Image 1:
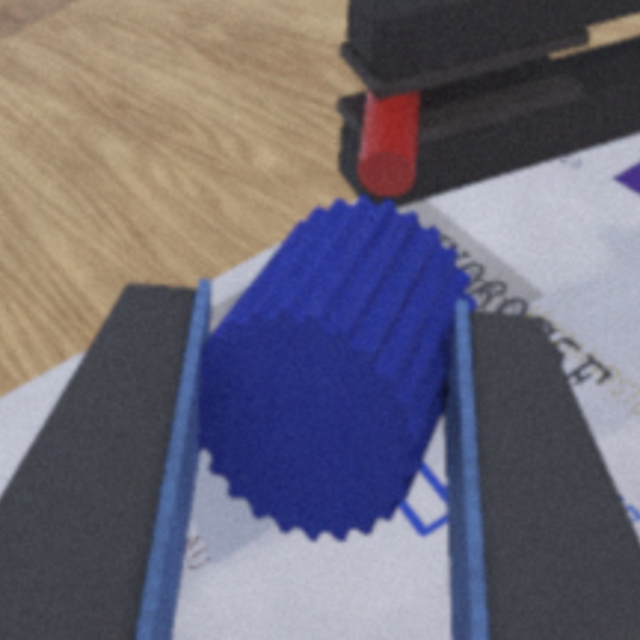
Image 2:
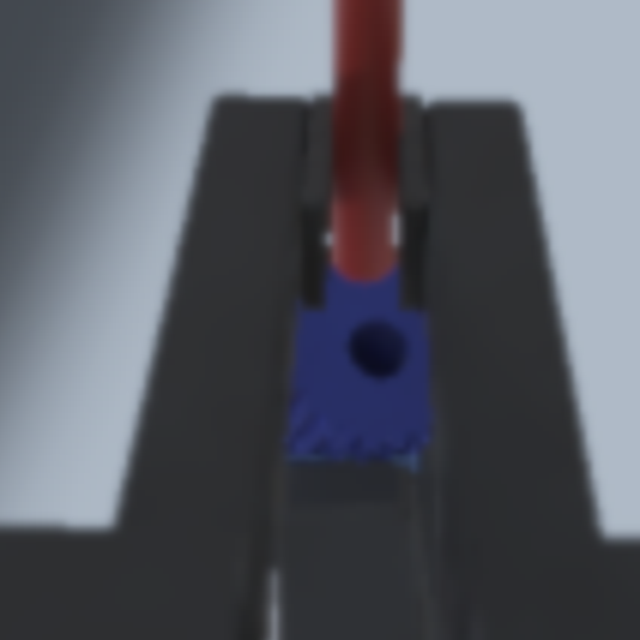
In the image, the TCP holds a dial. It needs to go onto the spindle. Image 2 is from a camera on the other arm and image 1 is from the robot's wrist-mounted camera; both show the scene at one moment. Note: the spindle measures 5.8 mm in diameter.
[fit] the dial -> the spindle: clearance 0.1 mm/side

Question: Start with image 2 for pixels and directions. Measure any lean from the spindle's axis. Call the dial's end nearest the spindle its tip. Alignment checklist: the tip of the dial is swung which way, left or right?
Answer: right
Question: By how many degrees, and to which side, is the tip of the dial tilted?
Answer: 13° to the right
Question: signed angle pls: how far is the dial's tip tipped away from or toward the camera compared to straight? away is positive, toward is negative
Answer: -14°
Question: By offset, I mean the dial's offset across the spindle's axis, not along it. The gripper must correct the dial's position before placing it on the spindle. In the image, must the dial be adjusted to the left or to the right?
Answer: To the left
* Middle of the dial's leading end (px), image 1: (375, 295)
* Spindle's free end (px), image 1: (386, 173)
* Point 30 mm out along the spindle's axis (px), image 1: (364, 416)
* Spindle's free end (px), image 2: (363, 257)
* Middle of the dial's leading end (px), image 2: (378, 349)
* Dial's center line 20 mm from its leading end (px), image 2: (332, 409)
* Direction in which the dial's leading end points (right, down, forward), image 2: [0.24, -0.39, -0.89]
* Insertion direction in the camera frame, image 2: [0.02, -0.62, -0.78]
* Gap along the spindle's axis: 15.1 mm
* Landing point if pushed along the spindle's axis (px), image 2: (381, 257)
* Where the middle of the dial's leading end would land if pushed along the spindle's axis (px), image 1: (385, 186)
